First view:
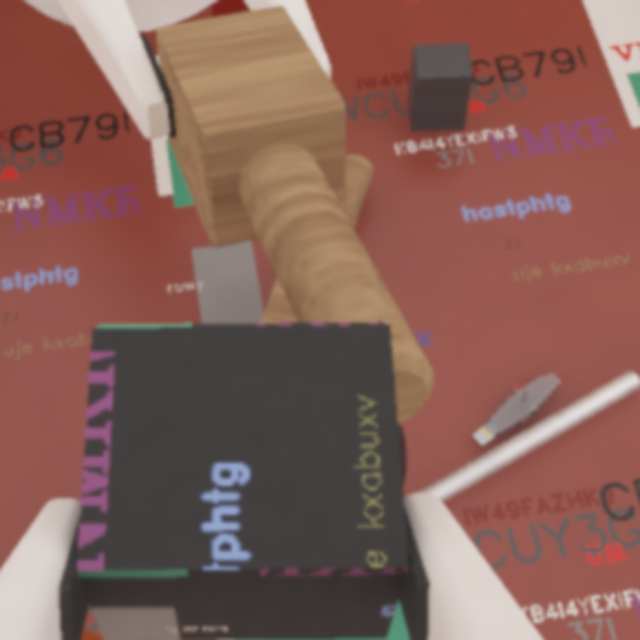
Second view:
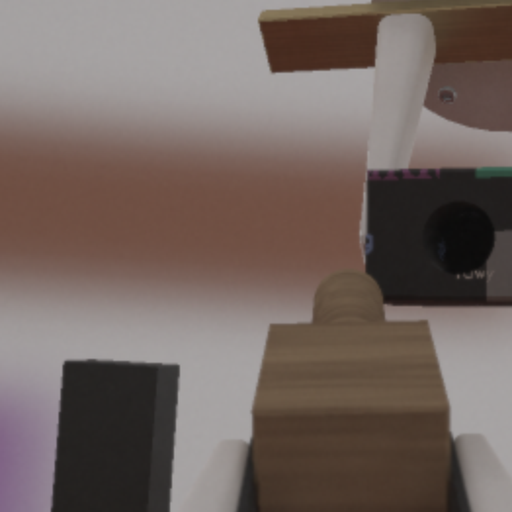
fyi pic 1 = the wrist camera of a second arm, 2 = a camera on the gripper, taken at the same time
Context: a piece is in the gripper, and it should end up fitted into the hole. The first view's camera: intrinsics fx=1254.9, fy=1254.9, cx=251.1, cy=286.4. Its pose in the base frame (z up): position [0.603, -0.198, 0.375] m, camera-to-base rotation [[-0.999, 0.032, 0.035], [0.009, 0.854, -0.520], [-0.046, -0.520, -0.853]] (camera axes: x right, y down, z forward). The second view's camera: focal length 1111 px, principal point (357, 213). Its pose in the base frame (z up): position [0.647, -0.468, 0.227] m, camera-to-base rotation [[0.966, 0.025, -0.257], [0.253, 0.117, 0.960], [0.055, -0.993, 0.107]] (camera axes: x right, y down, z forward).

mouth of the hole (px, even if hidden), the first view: (224, 375)
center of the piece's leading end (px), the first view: (390, 400)
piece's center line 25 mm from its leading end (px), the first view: (328, 278)
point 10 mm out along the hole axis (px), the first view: (225, 301)
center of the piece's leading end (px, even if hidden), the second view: (348, 300)
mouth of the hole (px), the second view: (458, 237)
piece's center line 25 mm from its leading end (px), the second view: (349, 341)
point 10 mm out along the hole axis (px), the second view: (449, 231)
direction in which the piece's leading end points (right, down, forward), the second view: [-0.01, -0.20, 0.98]
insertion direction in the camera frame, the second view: [0.25, 0.12, 0.96]
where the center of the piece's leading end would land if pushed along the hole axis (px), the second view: (351, 300)
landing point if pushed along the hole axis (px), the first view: (391, 417)
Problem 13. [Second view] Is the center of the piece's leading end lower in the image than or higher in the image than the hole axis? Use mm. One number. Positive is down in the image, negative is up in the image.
11.4
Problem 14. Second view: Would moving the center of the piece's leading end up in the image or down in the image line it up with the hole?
up
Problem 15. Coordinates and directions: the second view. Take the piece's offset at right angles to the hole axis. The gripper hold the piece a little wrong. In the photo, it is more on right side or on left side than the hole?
Left side
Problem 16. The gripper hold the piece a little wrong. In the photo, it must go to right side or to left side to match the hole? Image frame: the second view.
Right side
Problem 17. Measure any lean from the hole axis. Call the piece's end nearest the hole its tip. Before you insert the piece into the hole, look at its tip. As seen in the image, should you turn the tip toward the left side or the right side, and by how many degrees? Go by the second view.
The right side, 15 degrees
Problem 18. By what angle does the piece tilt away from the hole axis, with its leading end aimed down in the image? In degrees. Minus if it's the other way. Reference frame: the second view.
-19
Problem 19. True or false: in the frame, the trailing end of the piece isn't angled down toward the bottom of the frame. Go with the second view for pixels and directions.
False
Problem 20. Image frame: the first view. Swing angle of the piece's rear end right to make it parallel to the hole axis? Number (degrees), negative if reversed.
16
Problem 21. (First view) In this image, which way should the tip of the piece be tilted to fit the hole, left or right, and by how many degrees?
Left, 16 degrees
